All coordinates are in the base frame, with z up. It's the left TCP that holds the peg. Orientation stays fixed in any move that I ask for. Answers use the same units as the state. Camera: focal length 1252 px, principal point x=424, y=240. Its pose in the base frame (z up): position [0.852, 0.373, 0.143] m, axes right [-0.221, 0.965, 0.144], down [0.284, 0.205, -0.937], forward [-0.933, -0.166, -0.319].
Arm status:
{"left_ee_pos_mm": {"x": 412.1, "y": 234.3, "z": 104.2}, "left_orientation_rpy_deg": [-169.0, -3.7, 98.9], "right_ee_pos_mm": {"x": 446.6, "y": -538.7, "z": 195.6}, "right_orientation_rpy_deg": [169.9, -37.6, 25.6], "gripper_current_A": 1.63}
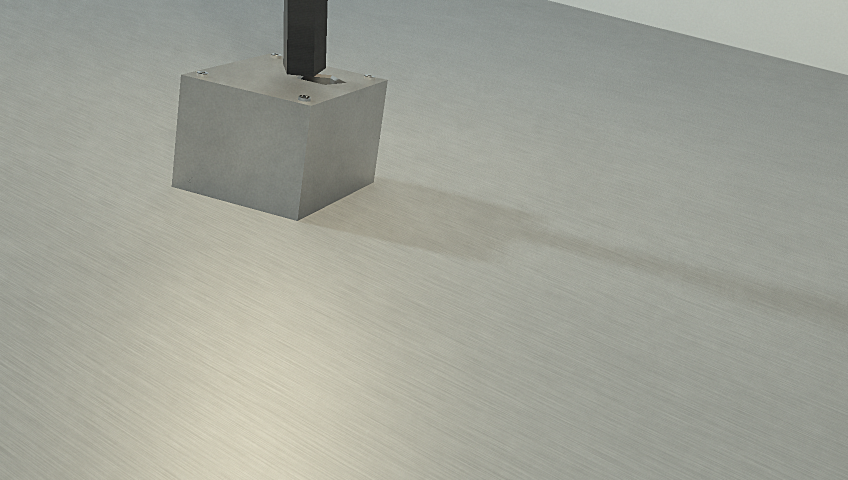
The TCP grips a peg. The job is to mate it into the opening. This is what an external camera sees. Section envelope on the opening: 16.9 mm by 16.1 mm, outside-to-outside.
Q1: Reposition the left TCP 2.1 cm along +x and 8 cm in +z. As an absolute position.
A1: {"x": 433.1, "y": 234.3, "z": 184.2}
